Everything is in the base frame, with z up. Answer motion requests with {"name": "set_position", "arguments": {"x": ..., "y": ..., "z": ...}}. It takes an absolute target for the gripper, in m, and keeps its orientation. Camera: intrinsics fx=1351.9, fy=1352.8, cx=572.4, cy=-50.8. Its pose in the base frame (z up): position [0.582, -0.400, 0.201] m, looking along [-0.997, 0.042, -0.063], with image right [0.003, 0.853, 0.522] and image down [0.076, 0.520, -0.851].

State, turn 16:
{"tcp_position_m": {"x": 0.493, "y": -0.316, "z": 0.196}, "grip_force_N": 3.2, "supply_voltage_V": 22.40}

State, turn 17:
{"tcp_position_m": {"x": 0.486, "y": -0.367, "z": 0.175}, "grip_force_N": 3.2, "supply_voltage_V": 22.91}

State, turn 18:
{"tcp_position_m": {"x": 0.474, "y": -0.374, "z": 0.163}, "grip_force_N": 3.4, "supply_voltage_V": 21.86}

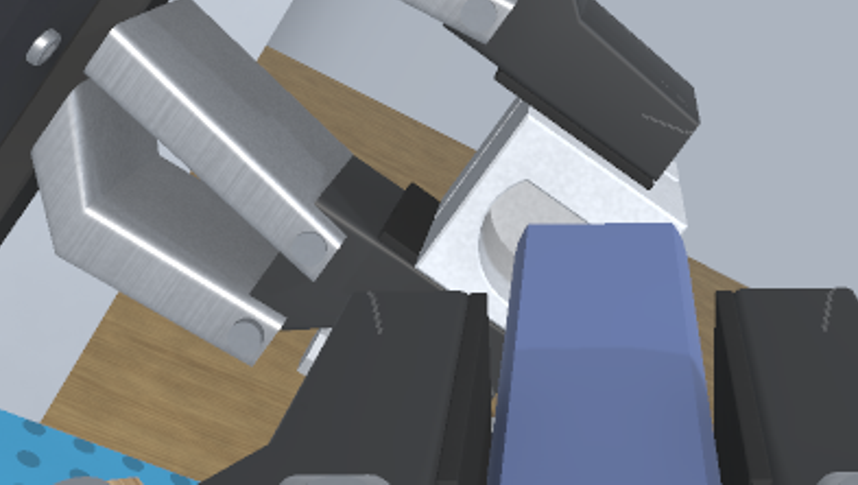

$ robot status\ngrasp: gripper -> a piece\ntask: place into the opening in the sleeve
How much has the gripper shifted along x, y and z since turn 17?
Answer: {"x": -0.012, "y": -0.007, "z": -0.012}
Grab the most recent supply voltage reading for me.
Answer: 21.86 V
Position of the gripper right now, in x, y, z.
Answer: {"x": 0.474, "y": -0.374, "z": 0.163}
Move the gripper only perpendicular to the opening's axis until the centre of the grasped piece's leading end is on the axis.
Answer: {"name": "set_position", "arguments": {"x": 0.473, "y": -0.375, "z": 0.152}}
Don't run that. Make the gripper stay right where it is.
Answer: {"name": "set_position", "arguments": {"x": 0.474, "y": -0.374, "z": 0.163}}
